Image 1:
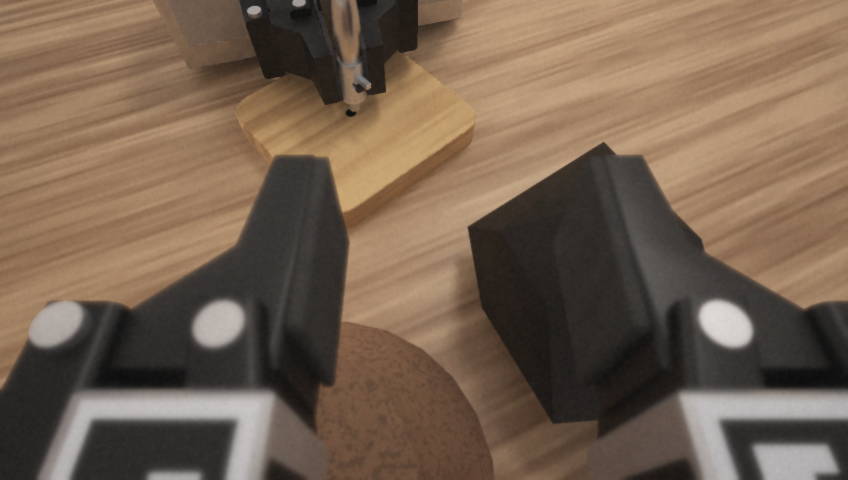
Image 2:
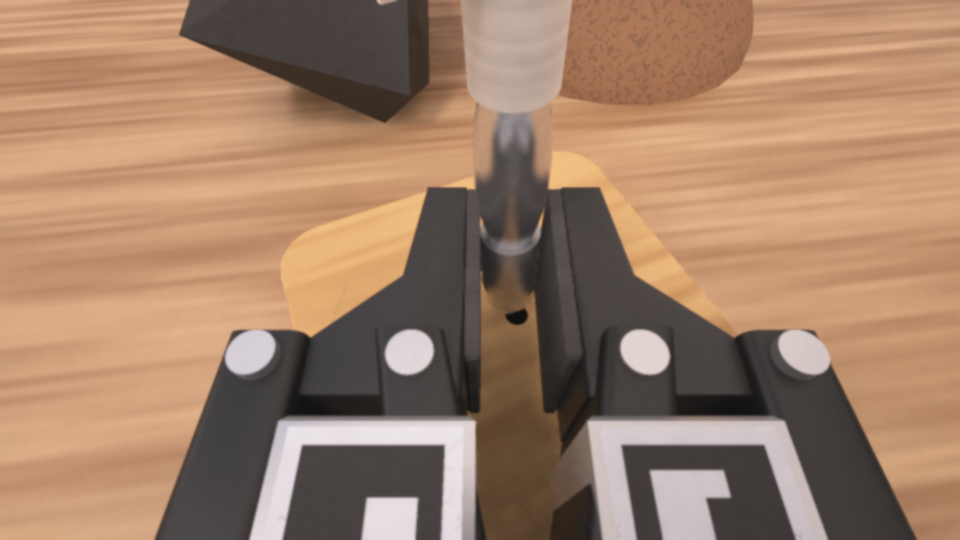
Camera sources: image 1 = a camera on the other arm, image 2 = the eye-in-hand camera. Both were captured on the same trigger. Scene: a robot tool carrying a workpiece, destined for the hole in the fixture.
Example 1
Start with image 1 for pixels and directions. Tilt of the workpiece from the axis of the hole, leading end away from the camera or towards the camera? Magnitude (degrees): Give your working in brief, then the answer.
Leading end at [354, 108]
30 mm back along its center line: [347, 36]
If it were straight, that would be at [343, 38]
The difference has a component of 1.8 px away from the camera
At about 2.03 px/mm, that's 1.8 / 2.03 = 0.9 mm
Its rear end leans asin(0.9 / 30) = 2° that way, so its leading end points towards the camera
Answer: 2° towards

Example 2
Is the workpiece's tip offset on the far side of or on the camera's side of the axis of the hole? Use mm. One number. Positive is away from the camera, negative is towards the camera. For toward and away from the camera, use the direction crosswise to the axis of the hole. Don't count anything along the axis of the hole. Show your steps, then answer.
Image 1: leading end at [354, 108], hole at [350, 112]
Image 2: leading end at [508, 304], hole at [516, 314]
Let g be the gap along the axis, d the offset away from image 1's camera, and s the offset to the right in image 1
s ≈ 1.7 mm
In image 1 it looks 1.4 mm out along the axis: 0.71 g + 0.7 d = 1.4
In image 2 it looks 1.6 mm out along the axis: 0.47 g - 0.88 d - 0.05 s = 1.6
Solving: g = 2.5 mm, d = -0.6 mm
Answer: -0.6

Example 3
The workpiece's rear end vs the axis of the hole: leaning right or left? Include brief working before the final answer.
Leading end at [354, 108]
30 mm back along its center line: [347, 36]
If it were straight, that would be at [343, 38]
The difference has a component of 3.6 px right
At about 3.13 px/mm, that's 3.6 / 3.13 = 1.2 mm
Its rear end leans asin(1.2 / 30) = 2° that way, so its leading end points left
Answer: Right
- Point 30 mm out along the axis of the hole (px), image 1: [339, 45]
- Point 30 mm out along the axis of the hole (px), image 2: [532, 203]
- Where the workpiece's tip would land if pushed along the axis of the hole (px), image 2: [507, 311]
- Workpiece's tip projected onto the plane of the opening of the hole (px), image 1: [355, 113]

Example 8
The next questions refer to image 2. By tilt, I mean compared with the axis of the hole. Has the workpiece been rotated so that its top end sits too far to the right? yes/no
no

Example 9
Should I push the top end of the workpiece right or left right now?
Right

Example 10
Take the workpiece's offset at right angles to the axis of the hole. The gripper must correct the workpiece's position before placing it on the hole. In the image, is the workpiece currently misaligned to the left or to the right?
To the left

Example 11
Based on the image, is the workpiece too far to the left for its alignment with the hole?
Yes
